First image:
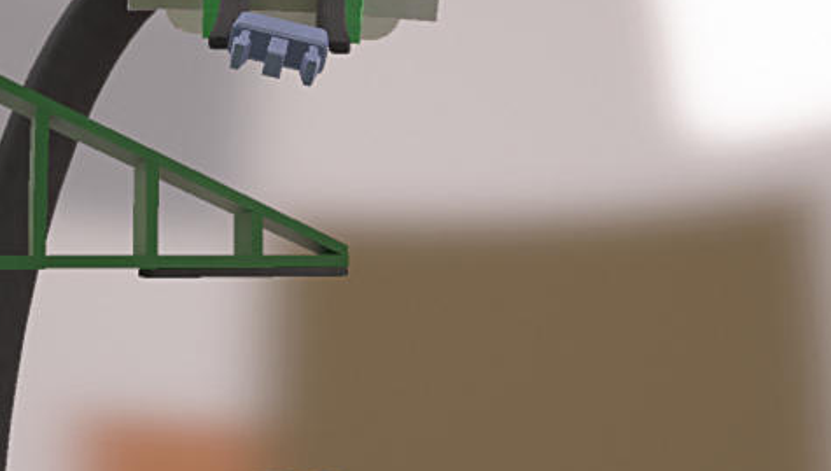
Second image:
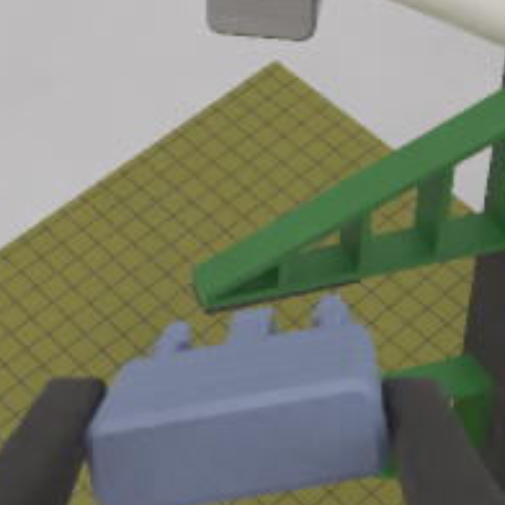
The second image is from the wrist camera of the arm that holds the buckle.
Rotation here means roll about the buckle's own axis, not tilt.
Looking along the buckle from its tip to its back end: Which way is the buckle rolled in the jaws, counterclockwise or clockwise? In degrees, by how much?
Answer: clockwise, 11°
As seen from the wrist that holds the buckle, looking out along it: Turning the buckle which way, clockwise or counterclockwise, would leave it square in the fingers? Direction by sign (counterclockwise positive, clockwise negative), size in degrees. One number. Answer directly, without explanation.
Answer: -11
